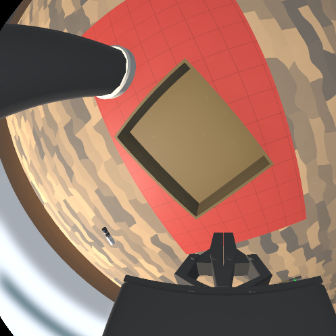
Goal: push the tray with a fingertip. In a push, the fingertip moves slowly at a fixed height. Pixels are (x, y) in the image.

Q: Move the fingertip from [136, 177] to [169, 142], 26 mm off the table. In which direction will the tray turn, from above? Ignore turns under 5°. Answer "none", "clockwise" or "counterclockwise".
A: clockwise
